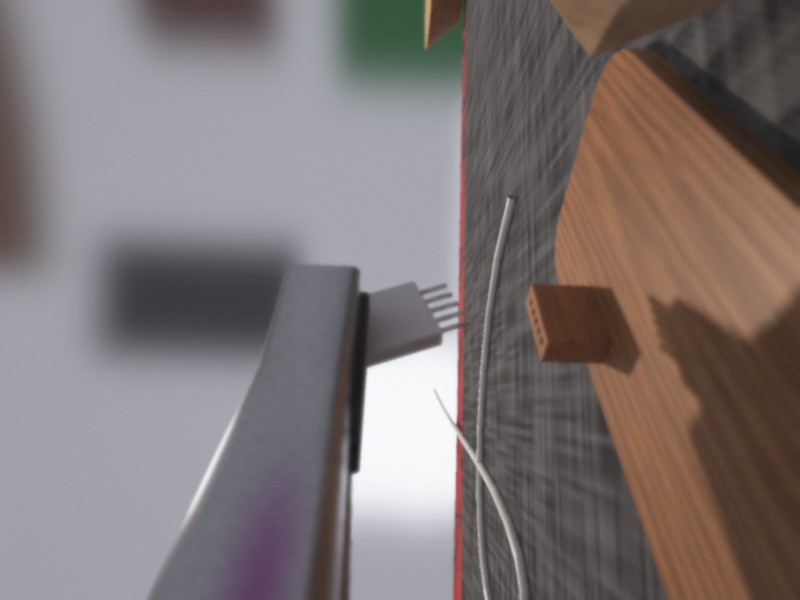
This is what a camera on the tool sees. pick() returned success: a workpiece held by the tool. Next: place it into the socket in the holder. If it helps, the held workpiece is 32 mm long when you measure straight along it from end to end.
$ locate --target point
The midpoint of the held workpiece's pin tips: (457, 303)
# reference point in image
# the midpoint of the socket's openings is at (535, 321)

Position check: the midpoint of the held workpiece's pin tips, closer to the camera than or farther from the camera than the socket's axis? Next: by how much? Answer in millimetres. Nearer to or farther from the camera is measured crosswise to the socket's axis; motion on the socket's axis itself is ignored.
Farther, 1.7 mm
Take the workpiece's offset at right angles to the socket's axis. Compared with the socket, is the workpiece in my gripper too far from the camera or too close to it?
It's too far from the camera.
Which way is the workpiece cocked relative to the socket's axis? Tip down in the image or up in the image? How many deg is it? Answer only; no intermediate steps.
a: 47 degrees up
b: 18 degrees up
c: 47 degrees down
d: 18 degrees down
b
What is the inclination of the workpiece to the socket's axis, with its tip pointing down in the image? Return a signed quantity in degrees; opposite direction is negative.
-18
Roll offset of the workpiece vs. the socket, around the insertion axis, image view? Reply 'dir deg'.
cw 4
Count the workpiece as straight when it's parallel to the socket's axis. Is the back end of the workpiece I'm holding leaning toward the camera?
Yes.
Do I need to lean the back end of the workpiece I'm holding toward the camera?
No.
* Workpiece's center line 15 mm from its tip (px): (380, 325)
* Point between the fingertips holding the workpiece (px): (327, 316)
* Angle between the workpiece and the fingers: 69 degrees
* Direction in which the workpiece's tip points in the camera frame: [0.94, -0.27, 0.22]
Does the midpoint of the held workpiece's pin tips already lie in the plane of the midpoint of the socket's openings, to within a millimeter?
No
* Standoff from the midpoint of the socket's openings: 14.3 mm
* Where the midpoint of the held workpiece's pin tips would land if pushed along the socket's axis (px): (533, 305)
